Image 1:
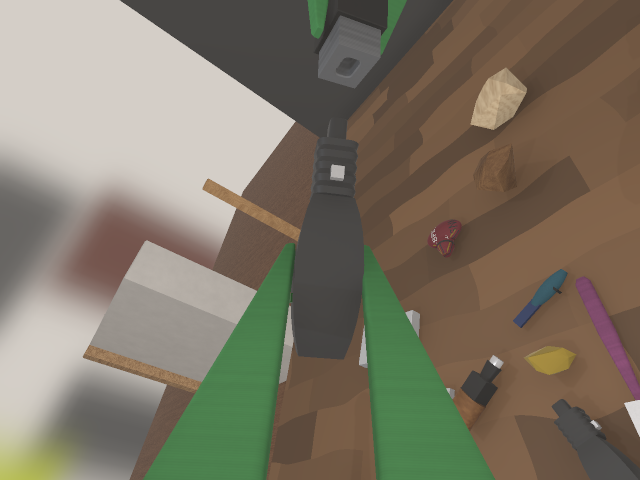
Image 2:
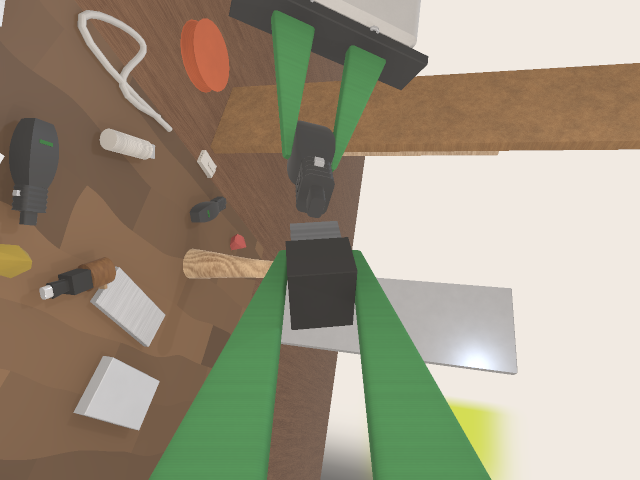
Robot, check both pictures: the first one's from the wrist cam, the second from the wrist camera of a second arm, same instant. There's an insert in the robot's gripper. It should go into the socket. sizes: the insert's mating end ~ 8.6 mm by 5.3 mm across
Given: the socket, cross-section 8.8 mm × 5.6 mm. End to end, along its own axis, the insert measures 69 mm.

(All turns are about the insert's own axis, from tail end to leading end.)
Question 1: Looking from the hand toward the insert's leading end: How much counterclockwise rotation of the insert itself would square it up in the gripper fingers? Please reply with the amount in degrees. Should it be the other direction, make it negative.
8

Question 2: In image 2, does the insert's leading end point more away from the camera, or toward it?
toward
